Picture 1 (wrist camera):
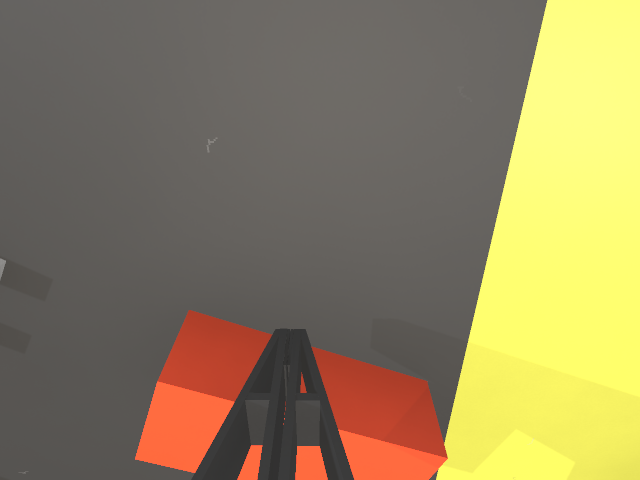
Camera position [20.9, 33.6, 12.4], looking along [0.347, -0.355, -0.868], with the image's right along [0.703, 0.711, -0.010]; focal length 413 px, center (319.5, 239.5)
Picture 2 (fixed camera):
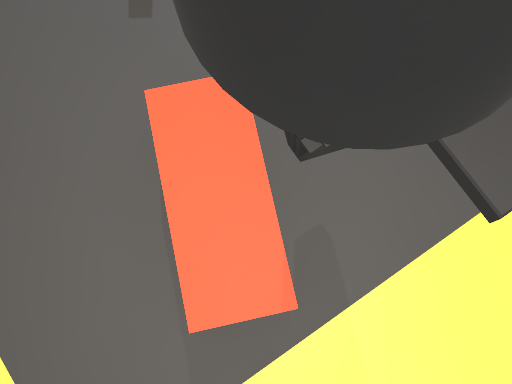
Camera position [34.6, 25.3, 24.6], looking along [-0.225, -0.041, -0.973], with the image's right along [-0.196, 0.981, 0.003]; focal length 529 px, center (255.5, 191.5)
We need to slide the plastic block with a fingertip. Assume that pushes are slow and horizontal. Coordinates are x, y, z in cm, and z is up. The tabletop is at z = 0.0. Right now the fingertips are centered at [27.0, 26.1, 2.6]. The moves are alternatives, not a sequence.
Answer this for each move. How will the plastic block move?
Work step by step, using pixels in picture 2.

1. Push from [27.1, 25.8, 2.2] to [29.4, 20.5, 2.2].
Center of mass: [220, 203]
Path: [298, 147] to [170, 174]
Looking along the push, its line passes 1.6 cm right of the center of mass.
Pushing on the right turns it counterclockwise.
Answer: It slides, and turns counterclockwise by about 45° (seen from above).

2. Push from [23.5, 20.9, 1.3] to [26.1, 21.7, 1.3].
Center of mass: [220, 203]
Path: [210, 65] to [214, 118]
The line of the push goes through the center of mass.
That leaves almost no lever to turn it.
Answer: It slides along with almost no turn.

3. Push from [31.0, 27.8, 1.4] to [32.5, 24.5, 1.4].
Center of mass: [220, 203]
Path: [325, 245] to [246, 262]
Looking along the push, its line passes 2.8 cm left of the center of mass.
Pushing on the left turns it clockwise.
Answer: It slides, and turns clockwise by about 25° (seen from above).

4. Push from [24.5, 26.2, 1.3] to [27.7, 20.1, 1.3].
Center of mass: [220, 203]
Path: [315, 104] to [174, 143]
Looking along the push, its line passes 3.4 cm right of the center of mass.
Pushing on the right turns it counterclockwise.
Answer: It slides, and turns counterclockwise by about 40° (seen from above).

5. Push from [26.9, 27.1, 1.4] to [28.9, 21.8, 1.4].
Center of mass: [220, 203]
Path: [326, 153] to [204, 174]
Looking along the push, its line passes 1.5 cm right of the center of mass.
Pushing on the right turns it counterclockwise.
Answer: It slides, and turns counterclockwise by about 35° (seen from above).

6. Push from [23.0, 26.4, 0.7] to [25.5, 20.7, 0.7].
Center of mass: [220, 203]
Path: [323, 80] to [198, 106]
Looking along the push, its line passes 5.1 cm right of the center of mass.
Pushing on the right turns it counterclockwise.
Answer: It slides, and turns counterclockwise by about 25° (seen from above).

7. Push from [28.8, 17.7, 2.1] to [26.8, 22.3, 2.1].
Center of mass: [220, 203]
Path: [112, 150] to [222, 128]
Looking along the push, its line passes 3.3 cm left of the center of mass.
Pushing on the left turns it clockwise.
Answer: It slides, and turns clockwise by about 35° (seen from above).

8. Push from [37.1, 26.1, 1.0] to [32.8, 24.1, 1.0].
Center of mass: [220, 203]
Path: [262, 380] to [236, 270]
The line of the push goes through the center of mass.
That leaves almost no lever to turn it.
Answer: It slides along with almost no turn.
